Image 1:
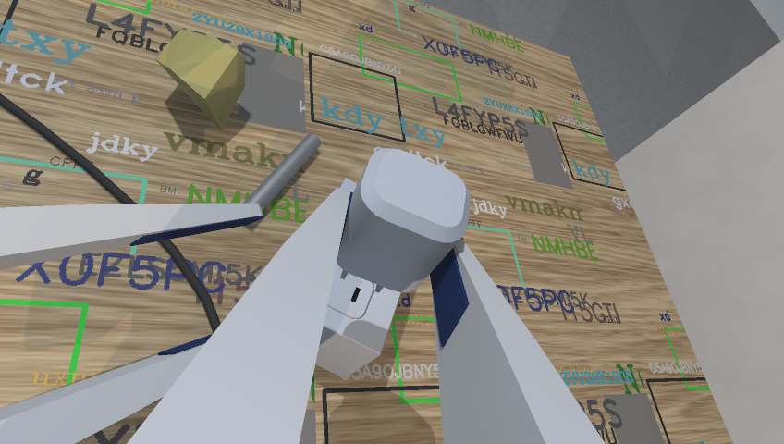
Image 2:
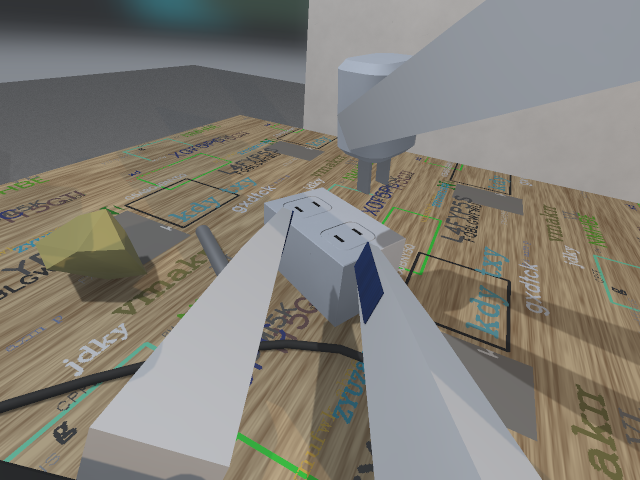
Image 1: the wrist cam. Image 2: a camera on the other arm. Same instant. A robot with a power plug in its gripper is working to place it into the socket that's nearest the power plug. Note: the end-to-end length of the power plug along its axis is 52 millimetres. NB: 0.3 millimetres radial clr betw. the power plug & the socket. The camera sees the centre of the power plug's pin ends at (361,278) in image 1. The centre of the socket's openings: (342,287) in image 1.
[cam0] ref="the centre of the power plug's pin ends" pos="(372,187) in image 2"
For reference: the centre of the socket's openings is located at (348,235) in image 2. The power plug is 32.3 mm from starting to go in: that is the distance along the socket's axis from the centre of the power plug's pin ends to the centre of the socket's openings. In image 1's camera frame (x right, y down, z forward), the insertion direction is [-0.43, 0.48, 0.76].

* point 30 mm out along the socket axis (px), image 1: (371,256)
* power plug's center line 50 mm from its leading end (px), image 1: (419,191)
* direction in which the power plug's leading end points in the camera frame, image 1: [-0.35, 0.55, 0.76]
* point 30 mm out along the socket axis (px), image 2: (355,182)
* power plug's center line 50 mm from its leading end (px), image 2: (382,64)
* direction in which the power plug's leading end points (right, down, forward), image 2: [0.01, 0.82, 0.58]
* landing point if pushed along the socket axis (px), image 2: (362,246)
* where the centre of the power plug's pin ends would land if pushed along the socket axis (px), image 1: (330,310)

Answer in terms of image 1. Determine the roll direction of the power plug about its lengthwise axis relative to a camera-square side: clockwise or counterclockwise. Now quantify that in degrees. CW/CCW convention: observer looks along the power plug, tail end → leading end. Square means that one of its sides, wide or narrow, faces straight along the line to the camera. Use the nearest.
counterclockwise, 15°

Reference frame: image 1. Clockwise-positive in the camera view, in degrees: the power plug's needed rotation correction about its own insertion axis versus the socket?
5°

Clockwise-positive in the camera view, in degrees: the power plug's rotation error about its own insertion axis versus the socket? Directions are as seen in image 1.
-5°

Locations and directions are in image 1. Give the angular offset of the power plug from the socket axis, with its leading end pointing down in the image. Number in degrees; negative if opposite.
3

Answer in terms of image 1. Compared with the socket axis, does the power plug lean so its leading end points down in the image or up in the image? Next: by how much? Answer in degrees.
down, 3°

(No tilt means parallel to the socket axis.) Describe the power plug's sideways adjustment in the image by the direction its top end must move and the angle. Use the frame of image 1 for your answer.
Right, 5°

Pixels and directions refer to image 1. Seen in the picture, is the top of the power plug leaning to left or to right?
left

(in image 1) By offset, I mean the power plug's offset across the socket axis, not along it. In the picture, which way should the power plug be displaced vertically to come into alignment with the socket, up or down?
Up

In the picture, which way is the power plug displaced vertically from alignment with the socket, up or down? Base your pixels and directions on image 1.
Down
